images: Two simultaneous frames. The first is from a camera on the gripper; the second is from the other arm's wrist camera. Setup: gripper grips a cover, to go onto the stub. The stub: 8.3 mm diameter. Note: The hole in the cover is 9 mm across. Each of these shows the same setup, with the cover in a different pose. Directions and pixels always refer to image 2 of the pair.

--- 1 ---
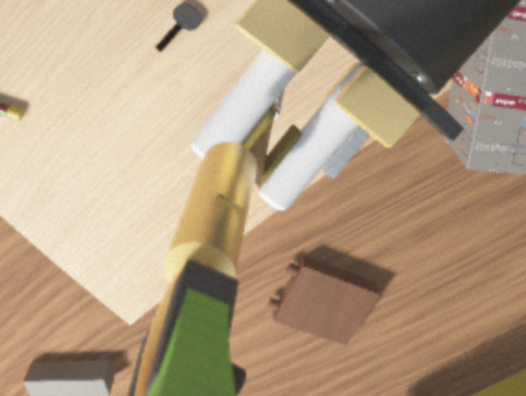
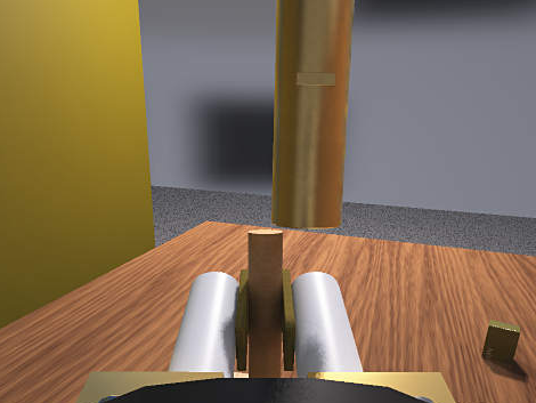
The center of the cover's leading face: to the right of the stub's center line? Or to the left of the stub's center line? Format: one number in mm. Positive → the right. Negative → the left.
9

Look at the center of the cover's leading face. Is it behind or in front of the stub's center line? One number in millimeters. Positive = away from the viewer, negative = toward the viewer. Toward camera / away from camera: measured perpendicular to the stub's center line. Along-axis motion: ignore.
-5

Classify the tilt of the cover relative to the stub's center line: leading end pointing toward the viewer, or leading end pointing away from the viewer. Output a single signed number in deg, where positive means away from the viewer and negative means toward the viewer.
2
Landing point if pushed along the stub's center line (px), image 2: [305, 234]
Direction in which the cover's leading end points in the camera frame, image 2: [-0.02, 0.97, 0.23]

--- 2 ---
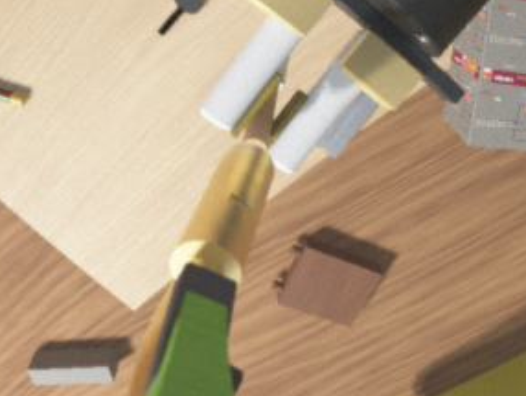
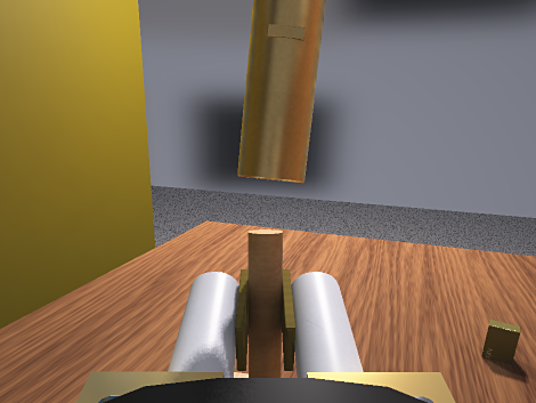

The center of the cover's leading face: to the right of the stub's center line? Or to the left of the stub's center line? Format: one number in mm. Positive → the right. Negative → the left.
1

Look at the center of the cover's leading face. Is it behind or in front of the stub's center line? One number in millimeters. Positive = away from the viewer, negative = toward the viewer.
-1

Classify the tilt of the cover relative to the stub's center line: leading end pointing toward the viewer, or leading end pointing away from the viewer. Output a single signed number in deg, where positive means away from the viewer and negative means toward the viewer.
-1
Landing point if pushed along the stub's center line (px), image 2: [270, 232]
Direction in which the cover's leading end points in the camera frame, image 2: [-0.10, 0.98, 0.19]
